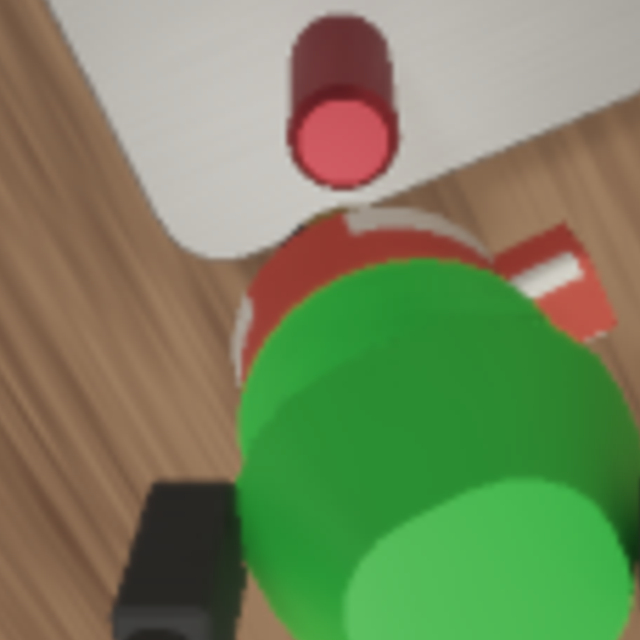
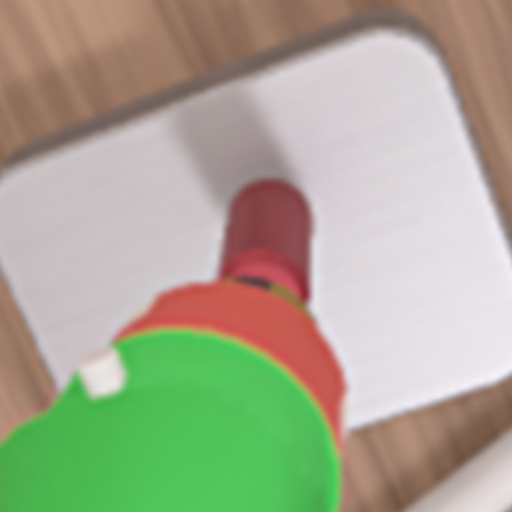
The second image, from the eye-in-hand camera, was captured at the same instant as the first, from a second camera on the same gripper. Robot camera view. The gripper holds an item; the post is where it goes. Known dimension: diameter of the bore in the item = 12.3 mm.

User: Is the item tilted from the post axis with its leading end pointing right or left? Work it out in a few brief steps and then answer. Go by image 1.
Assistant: Leading end at (351, 282)
50 mm back along its center line: (469, 558)
If it were straight, that would be at (364, 570)
The difference has a component of 105.5 px right
At about 14.17 px/mm, that's 105.5 / 14.17 = 7.4 mm
Its tail end leans asin(7.4 / 50) = 9° that way, so its leading end points left
Final answer: Left
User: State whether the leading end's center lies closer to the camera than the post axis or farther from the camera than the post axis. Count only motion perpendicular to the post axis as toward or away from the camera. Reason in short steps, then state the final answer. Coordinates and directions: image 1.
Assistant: Image 1: leading end at (351, 282), post at (343, 142)
Image 2: leading end at (250, 345), post at (261, 299)
Let g be the gap along the axis, d the offset away from image 1's camera, and s the offset to the right in image 1
s ≈ 0.2 mm
In image 1 it looks 13.2 mm out along the axis: 0.34 g + 0.94 d = 13.2
In image 2 it looks 5.0 mm out along the axis: 0.38 g - 0.92 d + 0.09 s = 5.0
Solving: g = 25.1 mm, d = 5.0 mm
Final answer: Farther
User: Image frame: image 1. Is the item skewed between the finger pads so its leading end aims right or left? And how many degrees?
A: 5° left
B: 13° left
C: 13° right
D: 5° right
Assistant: B
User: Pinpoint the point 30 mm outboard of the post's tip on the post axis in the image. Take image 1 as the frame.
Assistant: (348, 253)
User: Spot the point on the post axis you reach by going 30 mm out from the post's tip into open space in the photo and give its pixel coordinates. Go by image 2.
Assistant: (250, 408)
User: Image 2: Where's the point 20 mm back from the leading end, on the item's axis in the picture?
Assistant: (209, 429)
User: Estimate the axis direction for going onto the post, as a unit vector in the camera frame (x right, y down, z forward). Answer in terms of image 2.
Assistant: [0.11, -0.37, 0.92]
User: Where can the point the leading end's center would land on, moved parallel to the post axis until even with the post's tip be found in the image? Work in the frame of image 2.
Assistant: (259, 260)
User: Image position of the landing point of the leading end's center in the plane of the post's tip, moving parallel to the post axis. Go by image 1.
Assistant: (347, 187)
